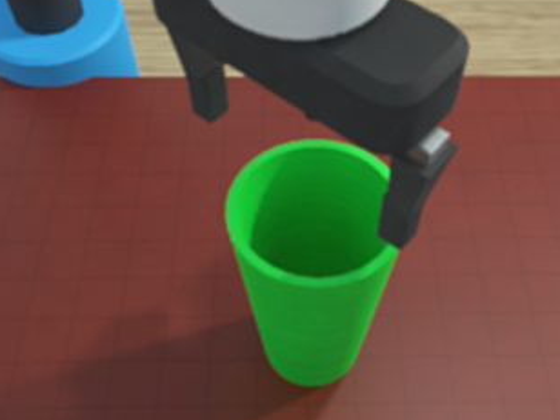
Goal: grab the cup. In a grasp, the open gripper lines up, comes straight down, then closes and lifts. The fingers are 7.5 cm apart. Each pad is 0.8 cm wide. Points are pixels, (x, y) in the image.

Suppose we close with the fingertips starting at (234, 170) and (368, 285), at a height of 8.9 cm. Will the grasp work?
No
